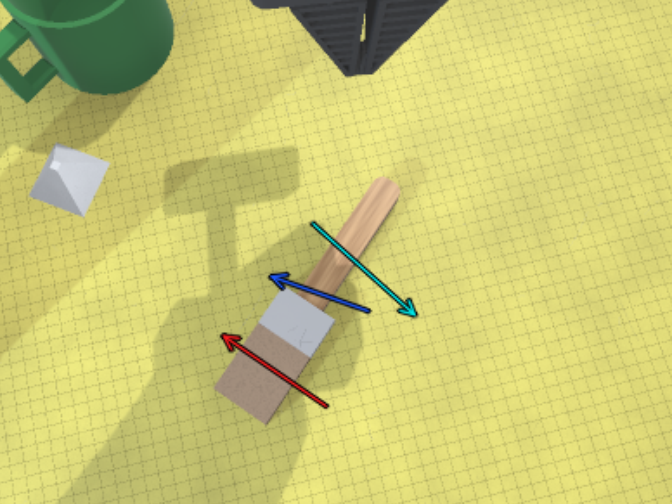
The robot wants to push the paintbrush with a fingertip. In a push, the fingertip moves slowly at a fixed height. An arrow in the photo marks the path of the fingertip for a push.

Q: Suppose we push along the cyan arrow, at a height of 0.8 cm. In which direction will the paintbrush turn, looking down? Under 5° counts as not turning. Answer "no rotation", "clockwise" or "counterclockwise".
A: clockwise
